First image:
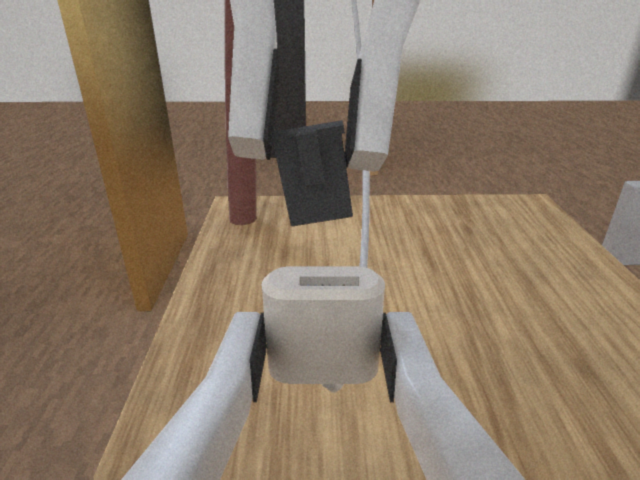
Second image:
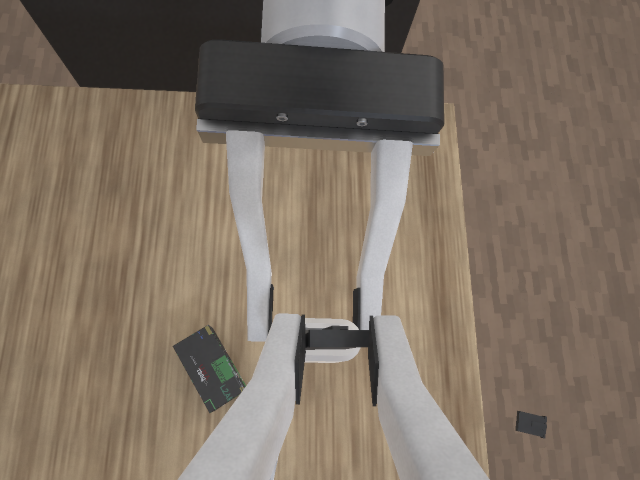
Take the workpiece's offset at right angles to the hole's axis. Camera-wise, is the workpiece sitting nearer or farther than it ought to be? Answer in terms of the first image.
farther
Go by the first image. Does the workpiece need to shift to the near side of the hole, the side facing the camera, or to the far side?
near
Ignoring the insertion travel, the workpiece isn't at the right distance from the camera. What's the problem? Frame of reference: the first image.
It's too far from the camera.
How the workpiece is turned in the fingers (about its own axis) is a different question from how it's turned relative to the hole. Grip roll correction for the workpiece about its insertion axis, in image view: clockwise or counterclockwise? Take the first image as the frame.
clockwise
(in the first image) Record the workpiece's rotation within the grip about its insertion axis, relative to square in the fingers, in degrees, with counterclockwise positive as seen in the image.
+2°
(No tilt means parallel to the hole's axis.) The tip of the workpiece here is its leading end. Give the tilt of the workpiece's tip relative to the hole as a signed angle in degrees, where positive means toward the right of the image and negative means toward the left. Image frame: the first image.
+9°
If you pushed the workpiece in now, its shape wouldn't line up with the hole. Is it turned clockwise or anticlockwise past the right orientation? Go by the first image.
It's turned anticlockwise past it.
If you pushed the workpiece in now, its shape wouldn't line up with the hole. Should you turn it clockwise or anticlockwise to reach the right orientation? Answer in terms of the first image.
Turn it clockwise.
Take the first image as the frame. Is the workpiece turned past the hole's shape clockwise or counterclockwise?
counterclockwise
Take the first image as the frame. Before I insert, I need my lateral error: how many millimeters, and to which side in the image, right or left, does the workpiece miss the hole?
2 mm, left
